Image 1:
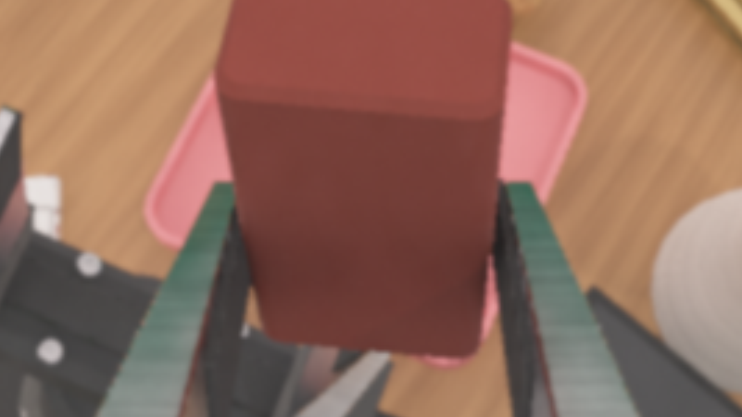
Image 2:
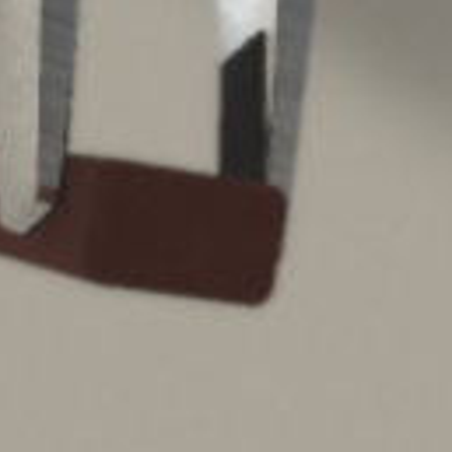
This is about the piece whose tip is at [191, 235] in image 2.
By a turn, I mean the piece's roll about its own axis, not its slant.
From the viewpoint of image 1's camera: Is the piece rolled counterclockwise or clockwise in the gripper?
Clockwise

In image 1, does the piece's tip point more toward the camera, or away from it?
Away

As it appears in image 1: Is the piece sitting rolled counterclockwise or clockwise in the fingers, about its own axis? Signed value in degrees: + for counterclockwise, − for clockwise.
-6.8

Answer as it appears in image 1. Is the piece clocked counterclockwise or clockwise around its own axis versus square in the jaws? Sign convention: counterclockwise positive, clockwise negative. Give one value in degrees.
-6.8

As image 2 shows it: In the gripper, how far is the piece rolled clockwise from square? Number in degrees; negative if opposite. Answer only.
-6.8
